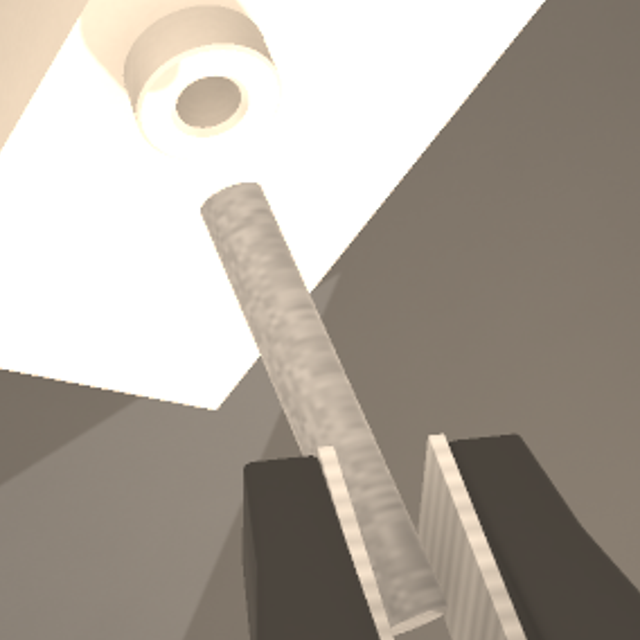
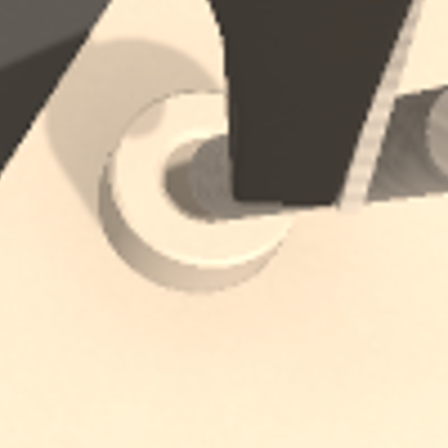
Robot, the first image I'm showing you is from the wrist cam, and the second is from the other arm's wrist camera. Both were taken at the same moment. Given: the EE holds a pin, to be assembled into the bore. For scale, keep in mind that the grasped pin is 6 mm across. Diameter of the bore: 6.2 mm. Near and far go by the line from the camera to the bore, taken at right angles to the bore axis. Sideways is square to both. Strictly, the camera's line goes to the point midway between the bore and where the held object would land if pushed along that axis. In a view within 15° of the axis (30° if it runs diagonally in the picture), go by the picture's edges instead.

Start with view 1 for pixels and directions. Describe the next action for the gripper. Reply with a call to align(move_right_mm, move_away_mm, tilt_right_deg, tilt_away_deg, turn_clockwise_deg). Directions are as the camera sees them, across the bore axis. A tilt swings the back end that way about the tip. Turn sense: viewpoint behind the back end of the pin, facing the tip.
align(1.1, -3.4, -4, -19, 0)
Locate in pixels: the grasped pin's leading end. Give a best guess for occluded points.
(231, 200)
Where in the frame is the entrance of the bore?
(210, 106)
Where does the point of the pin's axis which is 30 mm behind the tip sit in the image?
(365, 509)
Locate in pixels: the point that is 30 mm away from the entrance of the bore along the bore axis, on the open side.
(298, 350)
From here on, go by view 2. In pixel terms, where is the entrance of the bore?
(207, 175)
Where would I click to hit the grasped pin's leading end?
(230, 176)
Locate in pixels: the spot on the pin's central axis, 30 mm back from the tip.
(408, 146)
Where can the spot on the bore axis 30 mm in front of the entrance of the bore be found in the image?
(295, 0)
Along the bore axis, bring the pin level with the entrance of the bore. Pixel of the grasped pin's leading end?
(206, 221)
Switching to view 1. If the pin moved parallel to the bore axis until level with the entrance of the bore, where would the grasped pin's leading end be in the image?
(208, 135)
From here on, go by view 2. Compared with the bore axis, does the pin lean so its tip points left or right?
left
